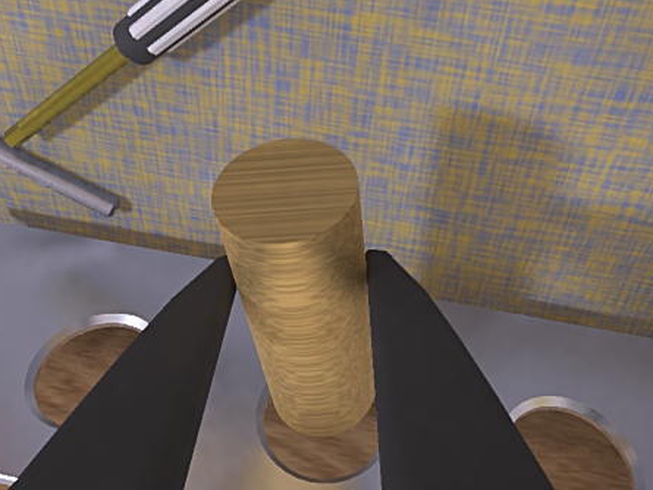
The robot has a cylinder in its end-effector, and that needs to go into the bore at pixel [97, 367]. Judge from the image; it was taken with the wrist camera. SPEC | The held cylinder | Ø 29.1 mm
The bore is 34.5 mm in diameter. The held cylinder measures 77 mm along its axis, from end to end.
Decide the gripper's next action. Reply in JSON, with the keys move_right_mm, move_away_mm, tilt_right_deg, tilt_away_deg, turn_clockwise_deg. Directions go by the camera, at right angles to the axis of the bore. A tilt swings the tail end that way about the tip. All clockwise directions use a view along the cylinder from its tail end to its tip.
{"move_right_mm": -61.2, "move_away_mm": 25.6, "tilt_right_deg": 9, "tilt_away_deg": 2, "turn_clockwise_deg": 0}
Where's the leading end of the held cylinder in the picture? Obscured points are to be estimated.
(324, 383)
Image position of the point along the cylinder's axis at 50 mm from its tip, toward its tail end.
(302, 272)
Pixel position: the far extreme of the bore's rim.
(99, 320)
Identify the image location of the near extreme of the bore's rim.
(94, 422)
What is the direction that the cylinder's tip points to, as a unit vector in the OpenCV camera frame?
[0.07, 0.76, 0.65]
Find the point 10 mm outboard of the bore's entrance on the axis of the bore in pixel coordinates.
(91, 346)
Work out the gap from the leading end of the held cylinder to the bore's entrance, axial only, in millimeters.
8.5 mm
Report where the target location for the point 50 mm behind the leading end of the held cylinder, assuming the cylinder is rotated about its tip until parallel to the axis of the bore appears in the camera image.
(333, 258)
